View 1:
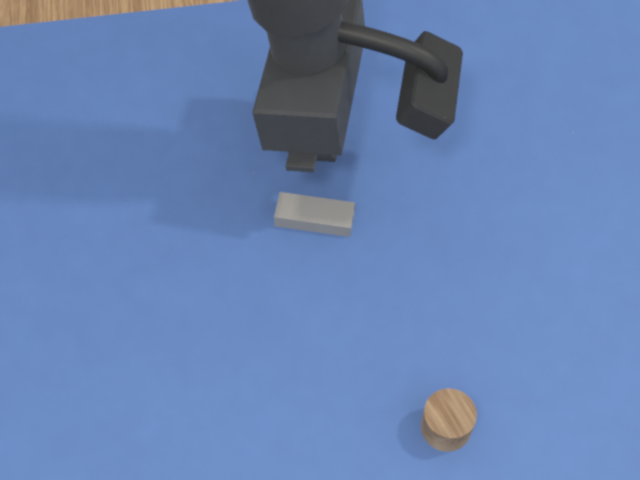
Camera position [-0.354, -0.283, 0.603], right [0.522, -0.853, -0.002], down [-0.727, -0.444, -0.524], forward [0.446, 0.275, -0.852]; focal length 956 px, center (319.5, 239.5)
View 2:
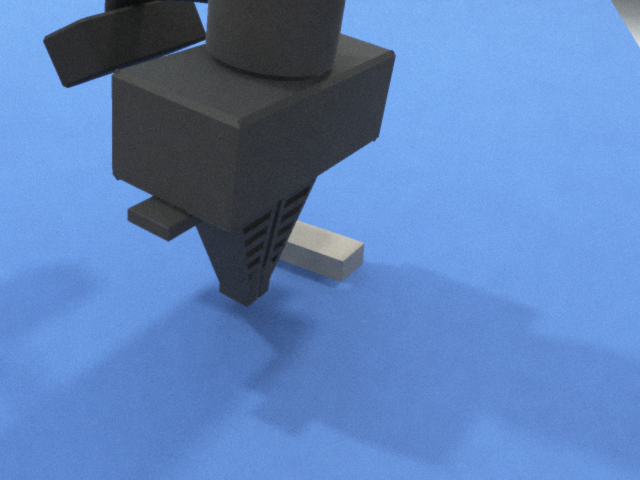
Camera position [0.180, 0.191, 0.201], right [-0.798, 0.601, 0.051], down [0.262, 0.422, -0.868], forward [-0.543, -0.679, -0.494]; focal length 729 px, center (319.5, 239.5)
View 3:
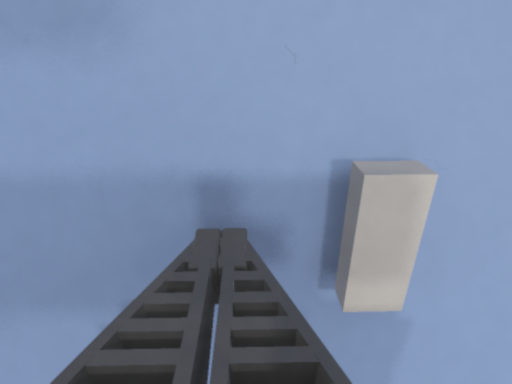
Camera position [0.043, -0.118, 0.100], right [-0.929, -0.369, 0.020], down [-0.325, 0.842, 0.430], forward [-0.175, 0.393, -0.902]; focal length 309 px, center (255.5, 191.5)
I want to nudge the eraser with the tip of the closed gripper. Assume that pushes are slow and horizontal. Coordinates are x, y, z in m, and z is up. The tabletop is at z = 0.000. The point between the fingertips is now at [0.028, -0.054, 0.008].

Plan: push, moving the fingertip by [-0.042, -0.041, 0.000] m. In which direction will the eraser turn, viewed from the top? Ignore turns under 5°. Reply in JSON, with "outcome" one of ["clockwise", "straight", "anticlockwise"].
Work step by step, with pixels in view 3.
The push goes from [222, 246] to [386, 186].
In view 3, it goes mostly right.
The center of mass is at [378, 240].
The push's line passes above the center of mass.
Pushing right, above the center of mass, turns it clockwise.
Answer: {"outcome": "clockwise"}

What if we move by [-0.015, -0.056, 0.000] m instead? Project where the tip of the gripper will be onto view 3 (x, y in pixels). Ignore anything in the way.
[333, 115]

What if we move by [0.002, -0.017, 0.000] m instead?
[233, 205]
